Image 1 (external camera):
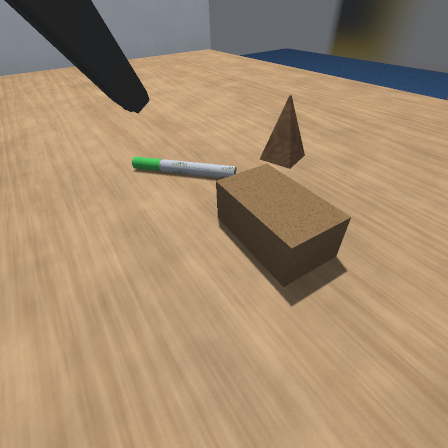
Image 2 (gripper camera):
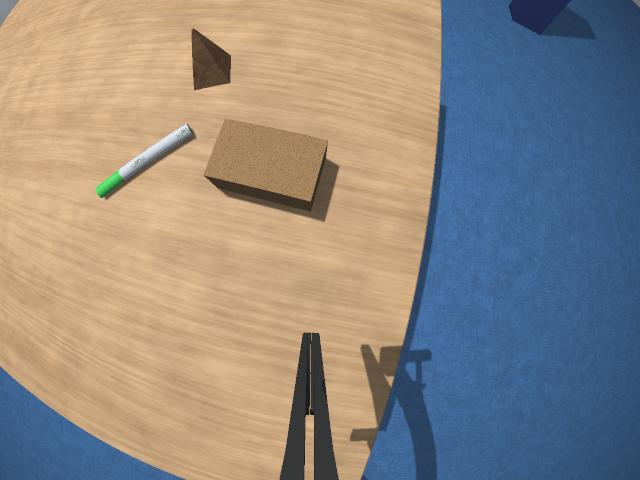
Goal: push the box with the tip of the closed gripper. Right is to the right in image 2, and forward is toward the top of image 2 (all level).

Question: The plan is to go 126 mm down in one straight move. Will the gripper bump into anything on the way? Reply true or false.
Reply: false
